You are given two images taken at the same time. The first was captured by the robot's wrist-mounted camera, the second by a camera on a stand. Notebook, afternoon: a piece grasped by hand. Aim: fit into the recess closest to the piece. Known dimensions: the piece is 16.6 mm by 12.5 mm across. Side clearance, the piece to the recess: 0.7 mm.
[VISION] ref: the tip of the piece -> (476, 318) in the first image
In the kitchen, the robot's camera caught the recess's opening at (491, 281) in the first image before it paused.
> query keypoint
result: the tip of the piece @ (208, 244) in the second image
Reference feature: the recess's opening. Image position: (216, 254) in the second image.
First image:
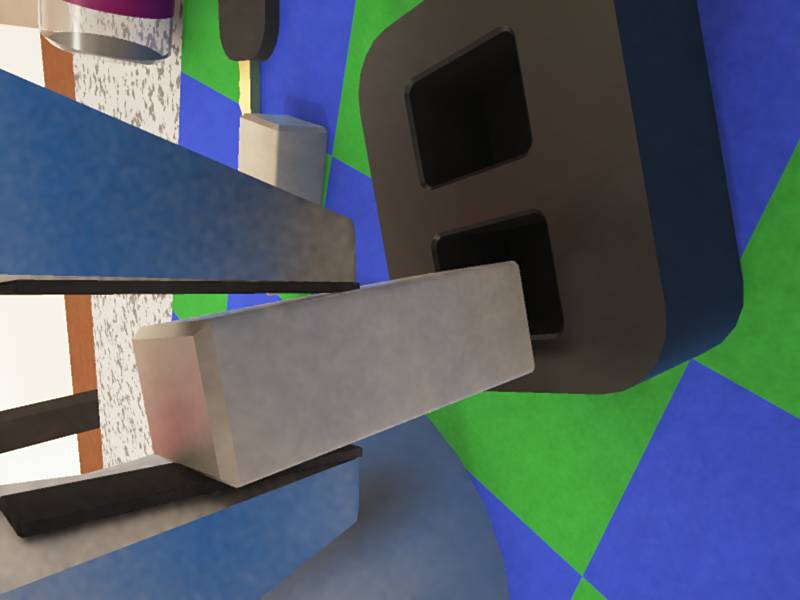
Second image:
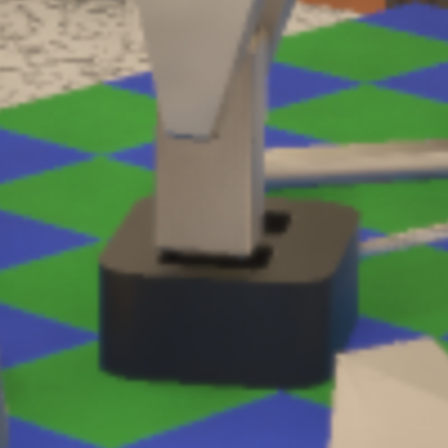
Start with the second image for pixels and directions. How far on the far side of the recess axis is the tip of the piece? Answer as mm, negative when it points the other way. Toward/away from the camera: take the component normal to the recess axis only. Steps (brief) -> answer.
The second image: tip at (208, 244), recess at (216, 254)
The first image: tip at (476, 318), recess at (491, 281)
Let g be the gap along the axis, d the offset away from the second image's camera, and s the offset to the right in the second image
s ≈ -1.4 mm
In the second image it looks 1.7 mm out along the axis: 0.96 g + 0.3 d = 1.7
In the first image it looks 4.0 mm across the axis (down is positive): -0.99 d - 0.14 s = 4.0
Solving: g = 3.0 mm, d = -3.8 mm
Final answer: -3.8
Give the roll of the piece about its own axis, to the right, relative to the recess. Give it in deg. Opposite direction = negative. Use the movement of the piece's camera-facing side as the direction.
-2
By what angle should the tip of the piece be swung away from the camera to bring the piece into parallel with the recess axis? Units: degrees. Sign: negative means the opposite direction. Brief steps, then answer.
If it were straight, the piece would be seen about 73° from end-on
It's seen about 72° from end-on
Its back end leans 73 - 72 = 1° nearer to the camera, so its tip points further from the camera
Final answer: -1
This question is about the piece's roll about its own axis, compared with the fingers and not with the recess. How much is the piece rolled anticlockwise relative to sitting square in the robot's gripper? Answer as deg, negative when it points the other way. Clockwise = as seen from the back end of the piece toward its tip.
4
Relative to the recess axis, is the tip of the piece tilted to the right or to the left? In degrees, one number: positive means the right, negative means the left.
0
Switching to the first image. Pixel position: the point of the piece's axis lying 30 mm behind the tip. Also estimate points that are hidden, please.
(249, 380)
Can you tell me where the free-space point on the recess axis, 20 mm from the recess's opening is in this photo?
(360, 307)
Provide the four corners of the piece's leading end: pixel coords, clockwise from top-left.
(427, 280), (518, 268), (533, 362), (441, 361)
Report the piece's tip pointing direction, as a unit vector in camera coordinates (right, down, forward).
[0.75, -0.16, 0.64]
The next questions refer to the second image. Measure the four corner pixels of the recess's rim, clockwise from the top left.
(171, 239), (275, 245), (262, 269), (157, 262)
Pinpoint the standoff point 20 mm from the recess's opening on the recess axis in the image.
(218, 141)
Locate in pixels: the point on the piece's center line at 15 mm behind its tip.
(210, 159)
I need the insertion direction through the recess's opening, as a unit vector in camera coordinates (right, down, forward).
[0.00, 0.96, 0.29]
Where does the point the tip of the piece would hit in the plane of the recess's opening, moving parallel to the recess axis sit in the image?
(208, 260)
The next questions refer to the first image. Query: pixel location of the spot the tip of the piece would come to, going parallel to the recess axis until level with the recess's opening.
(492, 314)
